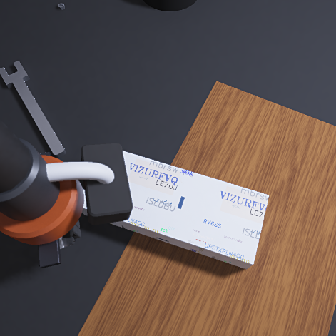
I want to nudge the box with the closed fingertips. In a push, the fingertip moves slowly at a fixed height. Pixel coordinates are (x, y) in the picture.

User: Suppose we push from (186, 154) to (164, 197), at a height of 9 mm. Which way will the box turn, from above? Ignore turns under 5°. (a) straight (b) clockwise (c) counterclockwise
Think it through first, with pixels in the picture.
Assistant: In the picture, it goes mostly down.
The center of mass is at (173, 205).
The push's line passes left of the center of mass.
Pushing down, left of the center of mass, turns it counterclockwise.
Answer: c
